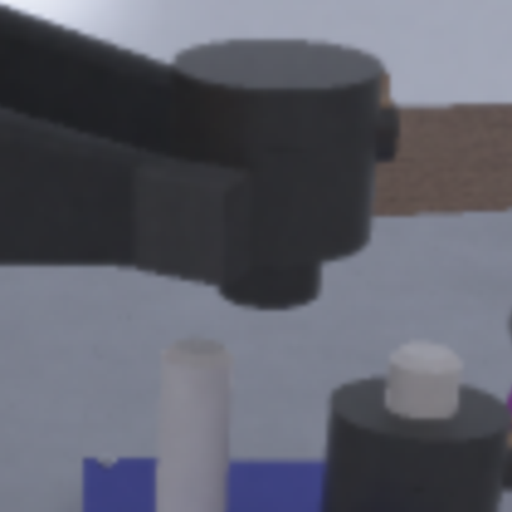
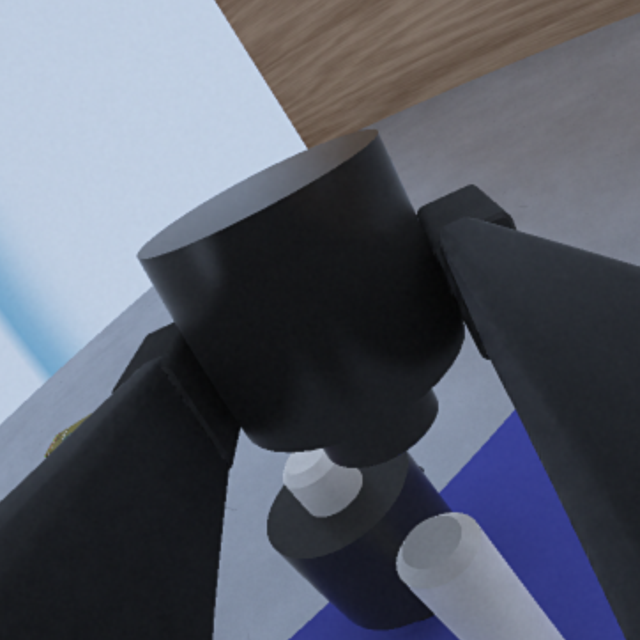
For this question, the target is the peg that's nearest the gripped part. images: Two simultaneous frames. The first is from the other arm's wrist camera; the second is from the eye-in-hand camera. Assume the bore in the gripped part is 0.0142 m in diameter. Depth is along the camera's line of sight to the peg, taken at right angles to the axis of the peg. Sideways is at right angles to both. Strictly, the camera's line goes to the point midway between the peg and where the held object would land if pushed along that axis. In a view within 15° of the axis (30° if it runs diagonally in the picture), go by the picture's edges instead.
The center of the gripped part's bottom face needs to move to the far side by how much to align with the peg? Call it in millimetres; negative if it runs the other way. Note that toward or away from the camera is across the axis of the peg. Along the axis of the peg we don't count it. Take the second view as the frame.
-12.6

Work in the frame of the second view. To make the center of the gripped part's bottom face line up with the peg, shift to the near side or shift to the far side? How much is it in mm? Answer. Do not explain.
near side, 12.6 mm

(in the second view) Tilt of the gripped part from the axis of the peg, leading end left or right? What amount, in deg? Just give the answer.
left, 6.0°

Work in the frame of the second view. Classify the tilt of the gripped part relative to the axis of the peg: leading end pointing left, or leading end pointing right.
left
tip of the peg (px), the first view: (198, 346)
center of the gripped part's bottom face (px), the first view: (268, 290)
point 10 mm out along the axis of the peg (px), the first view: (200, 292)
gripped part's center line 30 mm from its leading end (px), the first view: (275, 116)
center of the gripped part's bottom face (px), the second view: (381, 426)
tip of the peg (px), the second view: (431, 541)
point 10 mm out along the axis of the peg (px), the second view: (396, 498)
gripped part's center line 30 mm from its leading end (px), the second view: (285, 248)
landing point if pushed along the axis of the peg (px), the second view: (422, 480)
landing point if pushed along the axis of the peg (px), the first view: (263, 360)

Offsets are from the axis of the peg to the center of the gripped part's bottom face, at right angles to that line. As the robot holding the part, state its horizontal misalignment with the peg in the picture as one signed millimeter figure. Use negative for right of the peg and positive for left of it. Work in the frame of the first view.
-11.9 mm
